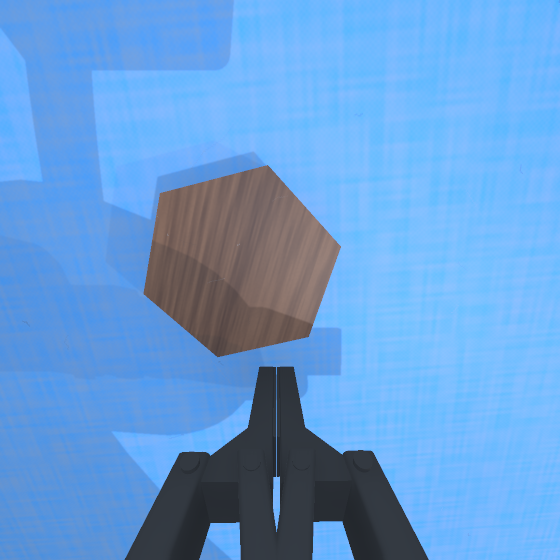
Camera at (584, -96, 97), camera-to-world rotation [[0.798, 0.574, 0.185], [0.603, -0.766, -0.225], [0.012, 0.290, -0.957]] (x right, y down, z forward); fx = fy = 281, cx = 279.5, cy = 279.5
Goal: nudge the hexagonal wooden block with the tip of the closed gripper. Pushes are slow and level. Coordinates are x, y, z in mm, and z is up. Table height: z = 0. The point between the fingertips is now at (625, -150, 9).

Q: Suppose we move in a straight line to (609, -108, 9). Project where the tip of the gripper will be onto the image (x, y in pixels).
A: (314, 274)

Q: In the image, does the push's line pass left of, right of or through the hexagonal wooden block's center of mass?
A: Right of it

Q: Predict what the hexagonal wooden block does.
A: It slides, and turns counterclockwise by about 40° (seen from above).
